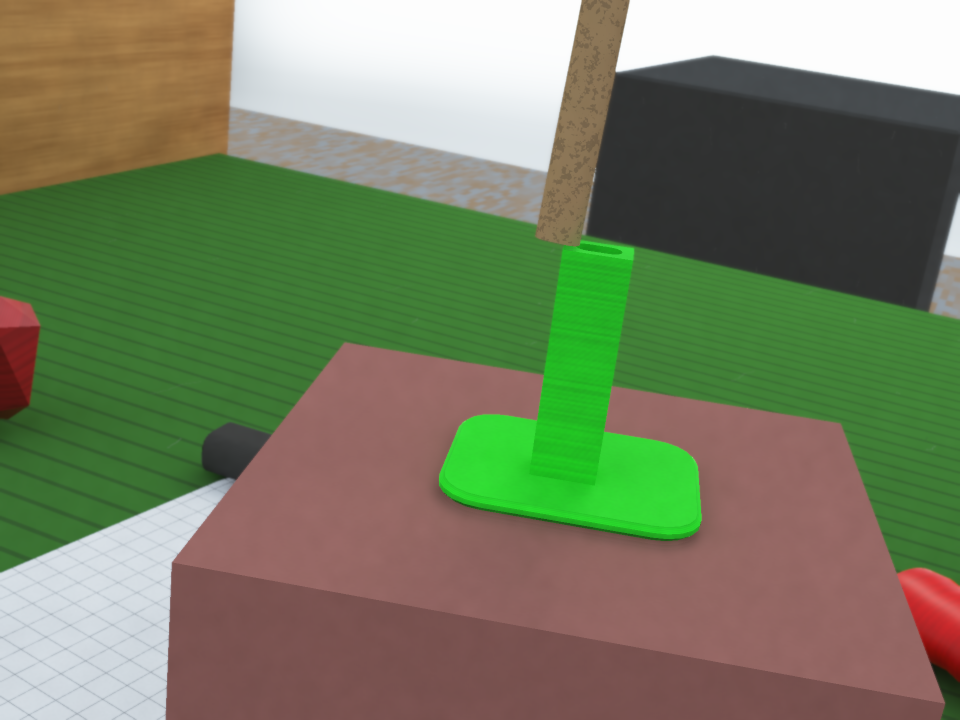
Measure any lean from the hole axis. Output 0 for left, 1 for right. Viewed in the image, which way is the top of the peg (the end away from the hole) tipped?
1
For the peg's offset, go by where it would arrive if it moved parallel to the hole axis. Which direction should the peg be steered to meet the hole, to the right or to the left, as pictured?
It should be steered to the right.
